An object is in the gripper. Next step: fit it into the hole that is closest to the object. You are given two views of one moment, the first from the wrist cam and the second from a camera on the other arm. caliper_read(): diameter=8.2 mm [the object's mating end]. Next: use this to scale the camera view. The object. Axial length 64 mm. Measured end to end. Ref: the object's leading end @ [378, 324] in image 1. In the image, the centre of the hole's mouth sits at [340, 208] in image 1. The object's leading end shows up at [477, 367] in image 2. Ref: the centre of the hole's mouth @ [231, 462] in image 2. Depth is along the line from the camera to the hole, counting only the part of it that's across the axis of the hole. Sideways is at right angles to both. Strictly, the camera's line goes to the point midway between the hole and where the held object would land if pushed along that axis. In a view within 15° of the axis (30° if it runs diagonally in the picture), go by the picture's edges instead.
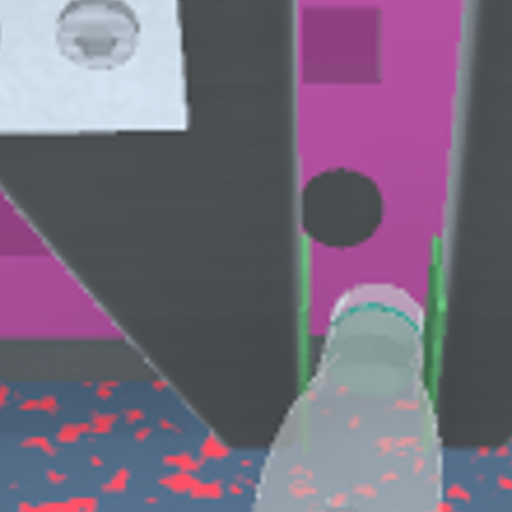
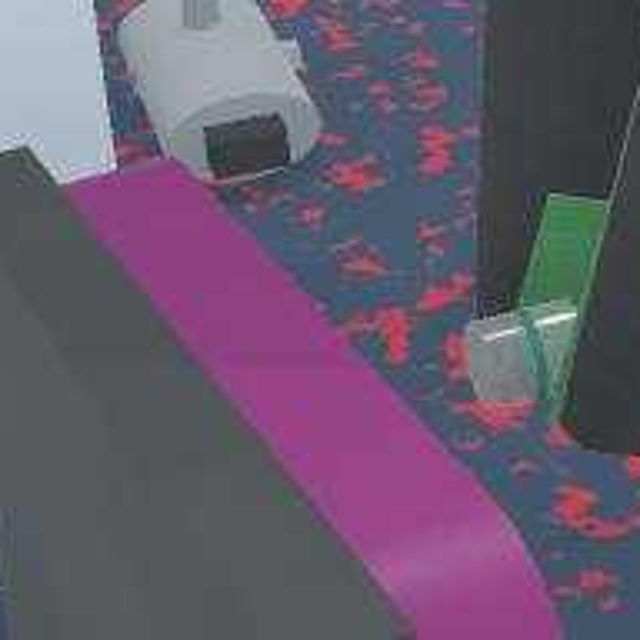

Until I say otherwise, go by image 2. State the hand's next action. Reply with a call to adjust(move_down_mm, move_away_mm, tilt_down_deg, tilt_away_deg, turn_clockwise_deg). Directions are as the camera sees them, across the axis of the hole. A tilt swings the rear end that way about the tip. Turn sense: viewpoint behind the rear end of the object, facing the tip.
adjust(1.4, -2.5, -3, 6, 0)
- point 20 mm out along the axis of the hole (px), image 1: [344, 294]
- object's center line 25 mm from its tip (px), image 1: [351, 482]
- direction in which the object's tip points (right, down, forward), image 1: [0.12, -0.47, 0.88]
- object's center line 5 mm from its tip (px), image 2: [528, 355]
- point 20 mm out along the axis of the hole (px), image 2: [435, 397]
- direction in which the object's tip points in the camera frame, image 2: [-0.96, 0.18, -0.22]
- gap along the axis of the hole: 25.6 mm
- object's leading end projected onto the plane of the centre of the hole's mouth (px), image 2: [220, 449]
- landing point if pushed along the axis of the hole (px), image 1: [368, 209]
